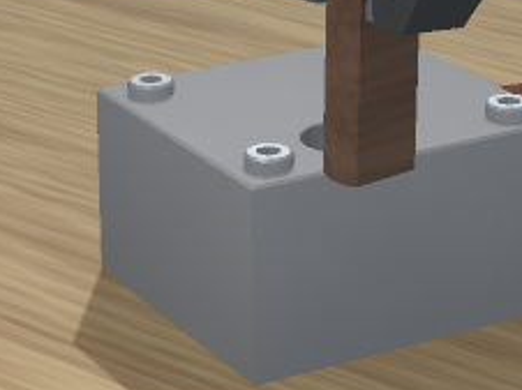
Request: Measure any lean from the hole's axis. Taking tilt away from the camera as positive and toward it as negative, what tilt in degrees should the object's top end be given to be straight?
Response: +3°

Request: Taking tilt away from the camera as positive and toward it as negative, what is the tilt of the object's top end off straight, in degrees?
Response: -3°

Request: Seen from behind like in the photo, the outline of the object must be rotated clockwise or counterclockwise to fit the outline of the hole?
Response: clockwise

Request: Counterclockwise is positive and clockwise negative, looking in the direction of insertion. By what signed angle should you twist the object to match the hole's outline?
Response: -8°

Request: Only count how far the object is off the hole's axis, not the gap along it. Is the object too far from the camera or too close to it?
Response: Too close to the camera, by 29.5 mm.

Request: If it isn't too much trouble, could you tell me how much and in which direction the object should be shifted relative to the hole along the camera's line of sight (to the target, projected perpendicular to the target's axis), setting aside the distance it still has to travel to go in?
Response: 29.5 mm away from the camera

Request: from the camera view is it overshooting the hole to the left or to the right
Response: to the right

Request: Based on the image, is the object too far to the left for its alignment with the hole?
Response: No
